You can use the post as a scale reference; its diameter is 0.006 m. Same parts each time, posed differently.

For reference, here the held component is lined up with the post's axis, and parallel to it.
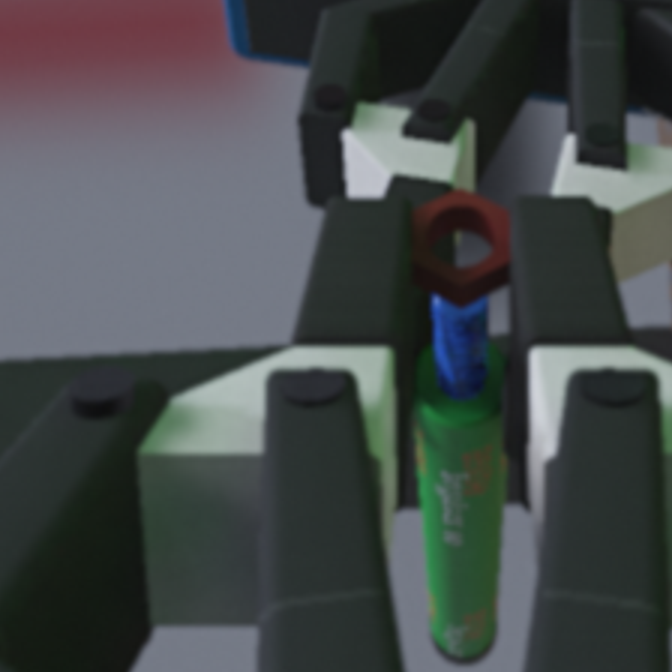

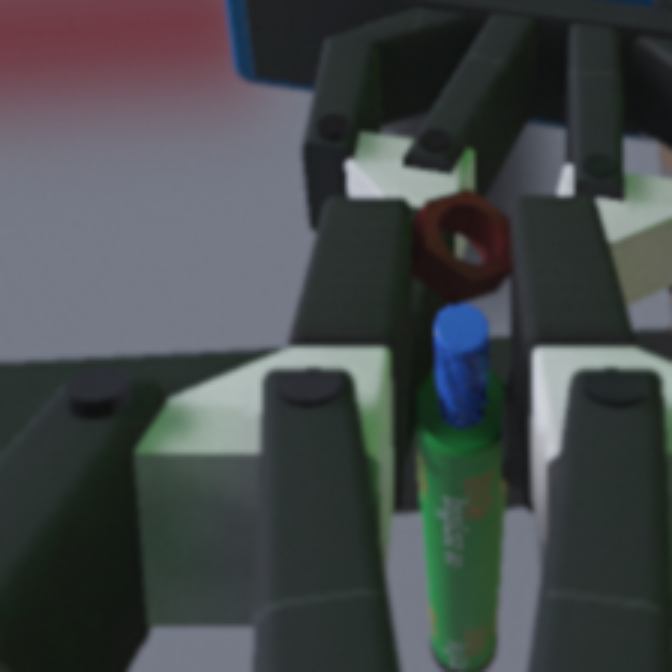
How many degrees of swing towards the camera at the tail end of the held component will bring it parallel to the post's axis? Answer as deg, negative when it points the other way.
5
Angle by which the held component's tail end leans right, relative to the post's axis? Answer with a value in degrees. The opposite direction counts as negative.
22
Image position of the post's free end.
(461, 327)
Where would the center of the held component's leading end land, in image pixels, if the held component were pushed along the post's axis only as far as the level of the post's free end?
(452, 317)

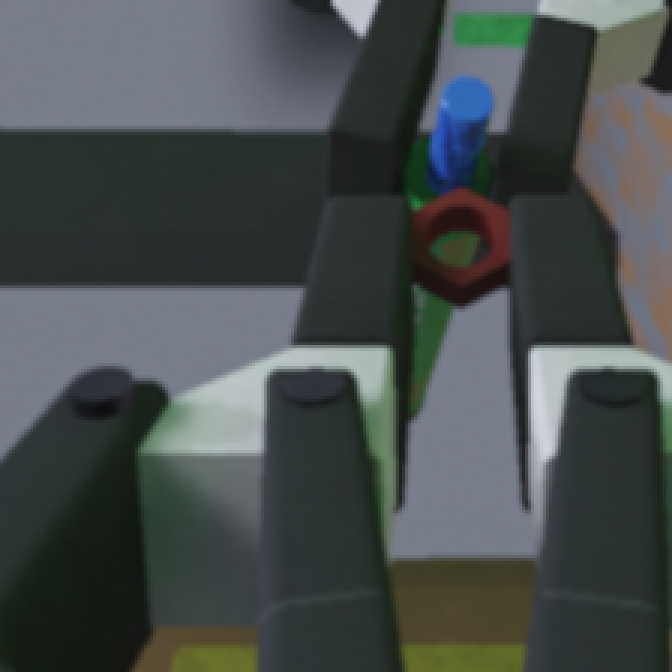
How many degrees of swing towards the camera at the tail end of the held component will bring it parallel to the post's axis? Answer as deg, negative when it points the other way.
7
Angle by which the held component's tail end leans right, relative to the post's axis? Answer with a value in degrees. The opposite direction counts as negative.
-9
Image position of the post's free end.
(468, 98)
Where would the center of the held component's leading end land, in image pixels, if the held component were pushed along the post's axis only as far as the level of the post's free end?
(459, 265)

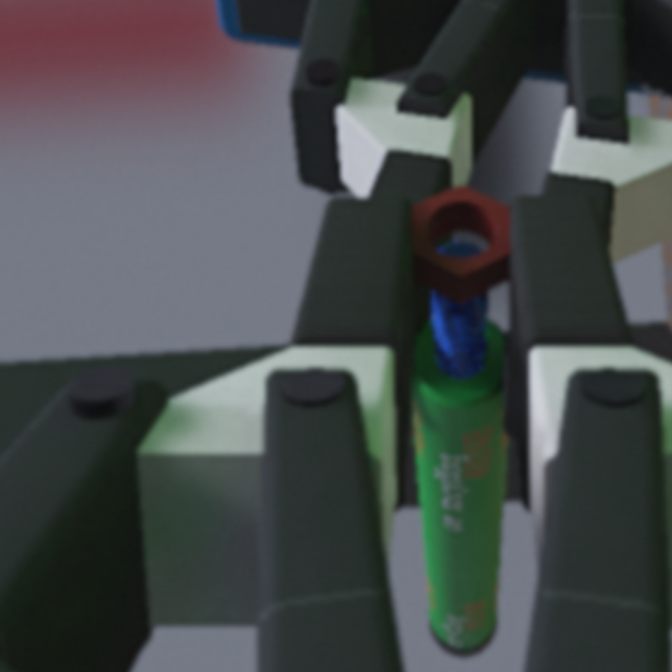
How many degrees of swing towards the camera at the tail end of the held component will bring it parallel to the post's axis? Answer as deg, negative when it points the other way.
6
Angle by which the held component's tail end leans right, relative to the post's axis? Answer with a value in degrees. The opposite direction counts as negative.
1
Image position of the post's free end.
(460, 265)
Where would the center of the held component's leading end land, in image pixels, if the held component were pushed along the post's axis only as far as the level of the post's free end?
(460, 262)
